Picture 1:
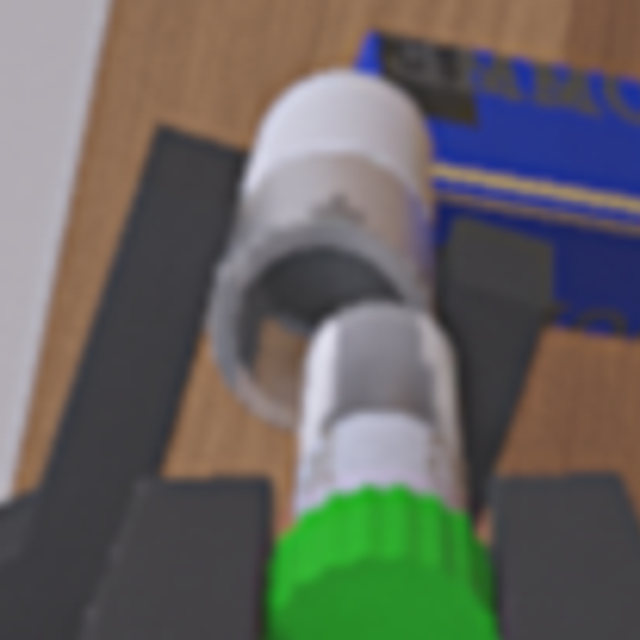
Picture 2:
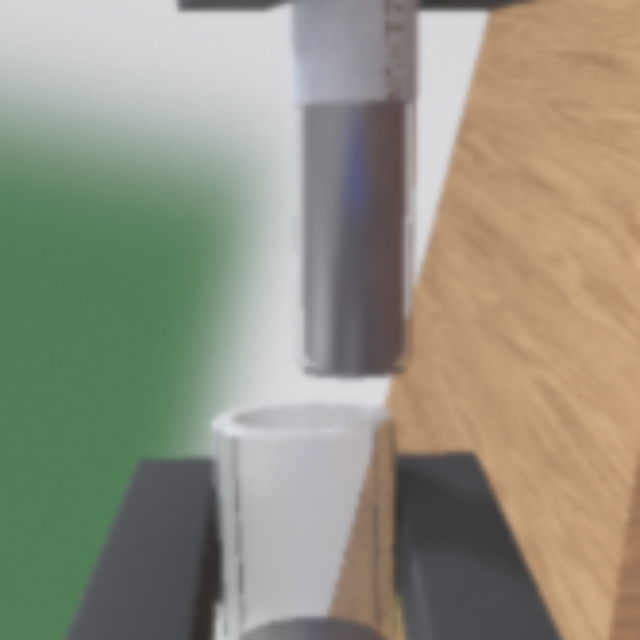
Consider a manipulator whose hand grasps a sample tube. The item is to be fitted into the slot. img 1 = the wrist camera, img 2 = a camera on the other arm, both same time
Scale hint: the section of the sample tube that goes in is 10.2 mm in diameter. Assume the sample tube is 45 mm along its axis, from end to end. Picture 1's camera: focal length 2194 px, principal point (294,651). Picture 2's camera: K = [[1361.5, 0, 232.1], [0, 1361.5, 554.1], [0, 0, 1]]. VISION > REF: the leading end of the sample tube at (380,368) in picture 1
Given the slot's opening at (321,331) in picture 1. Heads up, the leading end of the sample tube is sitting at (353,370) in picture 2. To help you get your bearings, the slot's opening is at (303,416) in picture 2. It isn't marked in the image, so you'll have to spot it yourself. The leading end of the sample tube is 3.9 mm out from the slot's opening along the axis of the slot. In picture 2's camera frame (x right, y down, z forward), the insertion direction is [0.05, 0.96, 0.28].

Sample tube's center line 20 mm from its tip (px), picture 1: (380,478)
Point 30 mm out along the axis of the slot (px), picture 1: (299,488)
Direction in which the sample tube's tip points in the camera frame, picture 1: [0.03, -0.45, 0.89]
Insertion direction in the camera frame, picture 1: [0.05, -0.44, 0.90]
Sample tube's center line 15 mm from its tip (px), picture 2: (354,193)
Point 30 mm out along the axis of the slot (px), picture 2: (291,56)
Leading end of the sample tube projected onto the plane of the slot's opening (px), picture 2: (354,414)
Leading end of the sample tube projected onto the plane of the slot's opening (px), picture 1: (381,350)
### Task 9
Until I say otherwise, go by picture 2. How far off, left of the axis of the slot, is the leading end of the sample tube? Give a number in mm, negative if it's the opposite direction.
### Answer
-5
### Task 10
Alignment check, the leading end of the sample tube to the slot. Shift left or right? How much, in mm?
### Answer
5 mm left
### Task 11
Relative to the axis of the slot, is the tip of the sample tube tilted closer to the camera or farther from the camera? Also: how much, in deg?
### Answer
1° farther
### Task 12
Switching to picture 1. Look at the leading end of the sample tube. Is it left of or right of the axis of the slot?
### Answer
Right
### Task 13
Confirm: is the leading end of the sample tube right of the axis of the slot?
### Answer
Yes
